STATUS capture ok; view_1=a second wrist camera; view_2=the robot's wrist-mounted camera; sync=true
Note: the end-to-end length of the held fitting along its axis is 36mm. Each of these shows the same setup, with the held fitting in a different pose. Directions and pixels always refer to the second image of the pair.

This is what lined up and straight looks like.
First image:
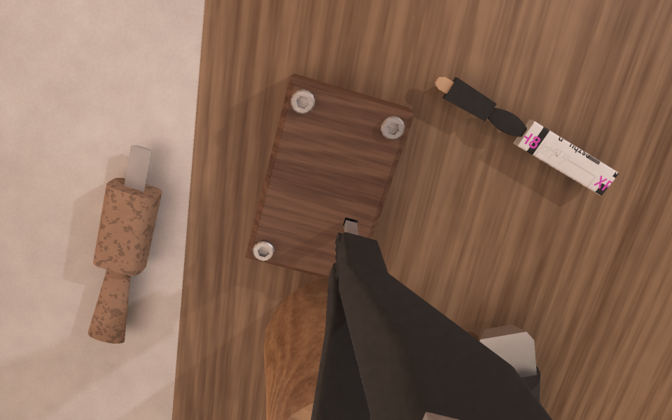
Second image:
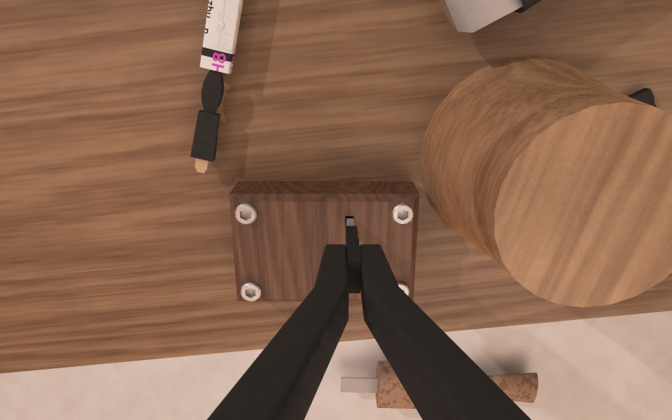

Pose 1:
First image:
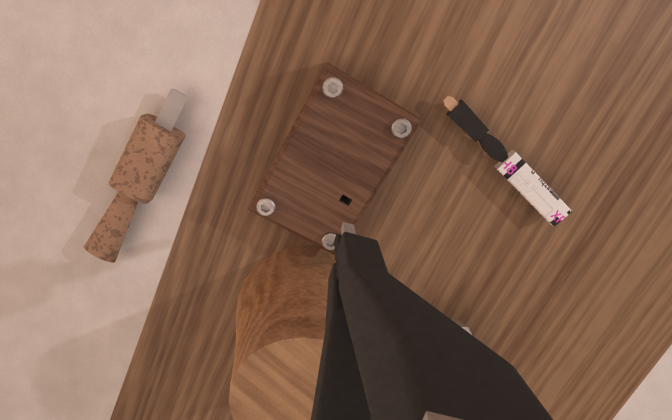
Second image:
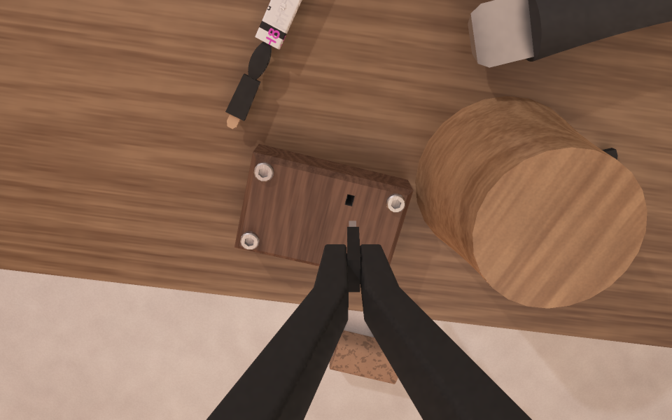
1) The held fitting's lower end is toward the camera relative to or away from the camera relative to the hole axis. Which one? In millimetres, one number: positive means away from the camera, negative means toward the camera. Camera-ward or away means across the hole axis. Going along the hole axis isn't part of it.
0
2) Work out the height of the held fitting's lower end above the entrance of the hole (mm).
26 mm
